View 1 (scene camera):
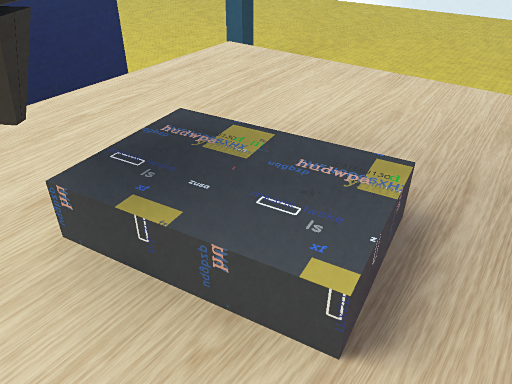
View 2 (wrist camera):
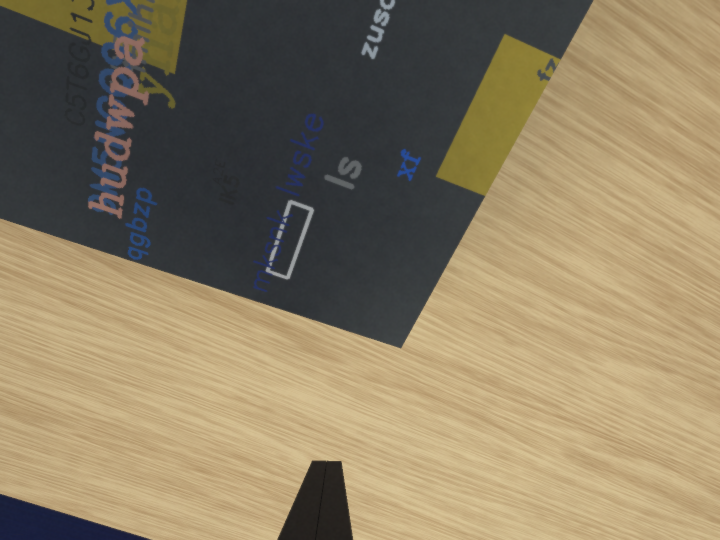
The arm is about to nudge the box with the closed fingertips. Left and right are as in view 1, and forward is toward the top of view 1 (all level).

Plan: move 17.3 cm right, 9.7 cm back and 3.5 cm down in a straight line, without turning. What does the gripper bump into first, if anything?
The box
